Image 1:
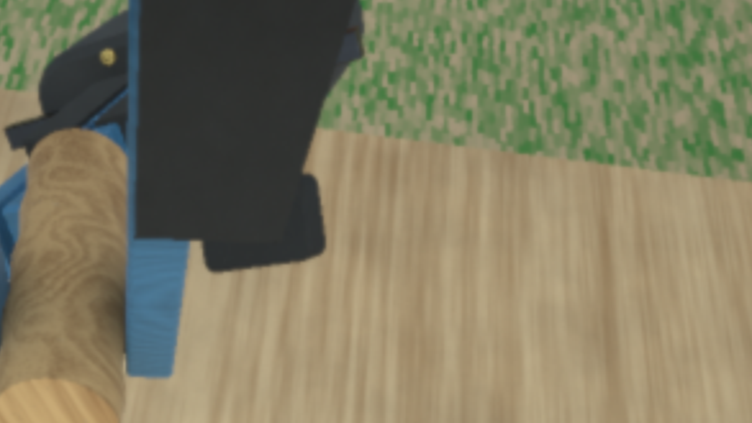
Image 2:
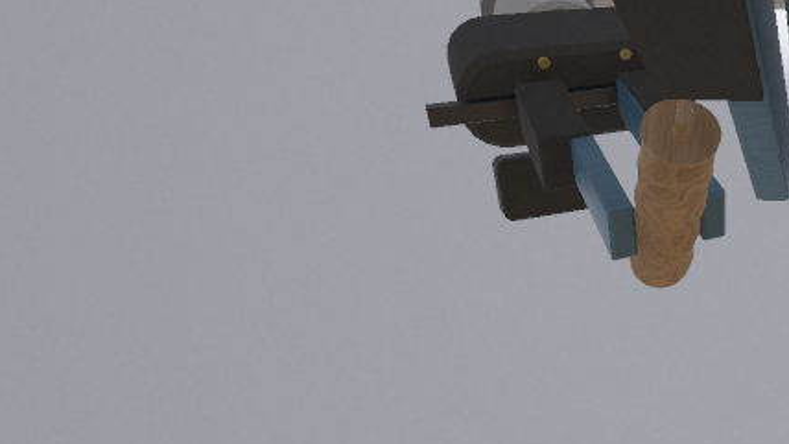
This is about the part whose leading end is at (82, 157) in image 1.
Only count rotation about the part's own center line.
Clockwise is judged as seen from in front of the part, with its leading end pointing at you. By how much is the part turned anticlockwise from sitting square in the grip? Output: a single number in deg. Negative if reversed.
-22
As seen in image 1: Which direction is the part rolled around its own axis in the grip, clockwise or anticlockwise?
Anticlockwise
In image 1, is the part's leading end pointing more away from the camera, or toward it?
Away
